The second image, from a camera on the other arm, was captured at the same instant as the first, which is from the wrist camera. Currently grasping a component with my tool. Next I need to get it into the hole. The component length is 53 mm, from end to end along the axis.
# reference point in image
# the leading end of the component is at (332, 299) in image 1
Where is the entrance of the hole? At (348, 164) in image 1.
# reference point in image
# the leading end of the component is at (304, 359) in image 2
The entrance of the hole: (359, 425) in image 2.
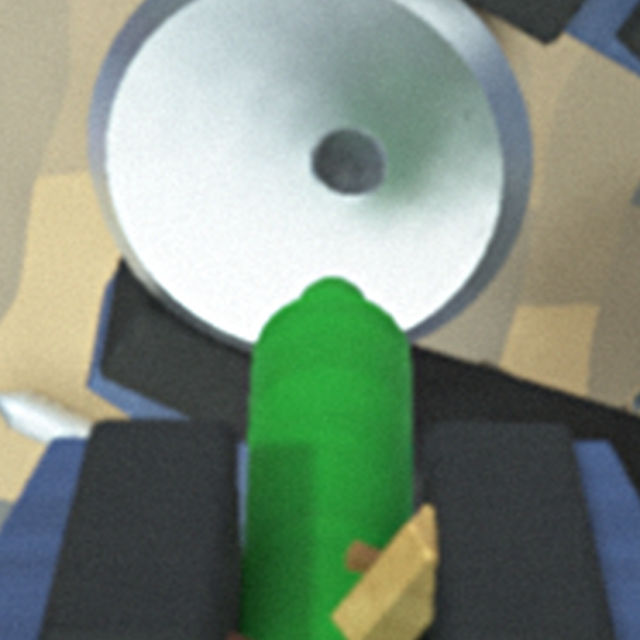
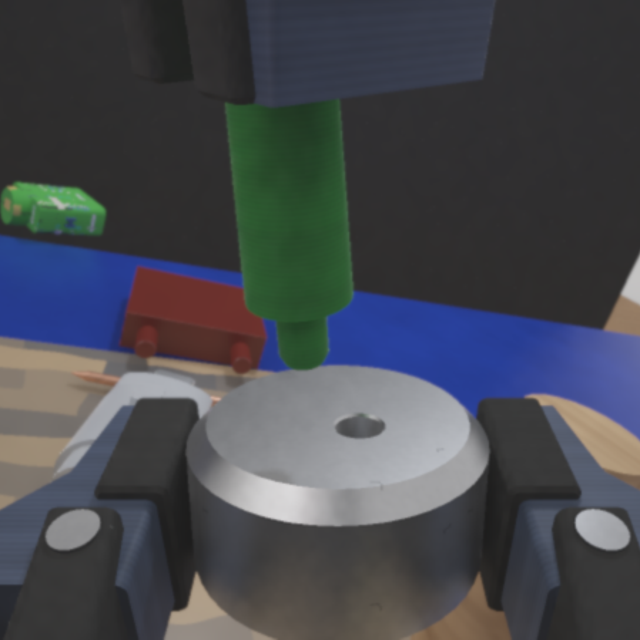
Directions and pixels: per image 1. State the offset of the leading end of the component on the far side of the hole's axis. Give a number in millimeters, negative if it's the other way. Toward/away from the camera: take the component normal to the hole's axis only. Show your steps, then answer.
Image 1: tip at (332, 299), hole at (348, 164)
Image 2: tip at (304, 359), hole at (359, 425)
Let g be the gap along the axis, d the offset away from image 1's camera, and s the offset to the right in image 1
s ≈ 2.0 mm
In image 1 it looks 9.3 mm out along the axis: 0.35 g + 0.94 d - 0.02 s = 9.3
In image 2 it looks 6.4 mm out along the axis: 0.88 g - 0.14 d - 0.45 s = 6.4
Solving: g = 9.3 mm, d = 6.5 mm
Answer: +6.5

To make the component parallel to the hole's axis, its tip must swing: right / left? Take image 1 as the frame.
right

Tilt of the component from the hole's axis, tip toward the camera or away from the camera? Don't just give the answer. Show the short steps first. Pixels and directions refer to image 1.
Tip at (332, 299)
30 mm back along its center line: (327, 606)
If it were straight, that would be at (256, 542)
The difference has a component of 44.1 px away from the camera
At about 16.11 px/mm, that's 44.1 / 16.11 = 2.7 mm
Its tail end leans asin(2.7 / 30) = 5° that way, so its tip points toward the camera
Answer: toward
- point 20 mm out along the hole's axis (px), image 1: (309, 271)
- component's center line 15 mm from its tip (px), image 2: (292, 219)
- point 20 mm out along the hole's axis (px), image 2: (361, 249)
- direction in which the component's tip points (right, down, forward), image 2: [0.05, 0.90, 0.44]
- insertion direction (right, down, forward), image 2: [0.00, 0.96, 0.28]
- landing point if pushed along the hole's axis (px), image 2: (306, 441)
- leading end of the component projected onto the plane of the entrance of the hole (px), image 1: (348, 248)
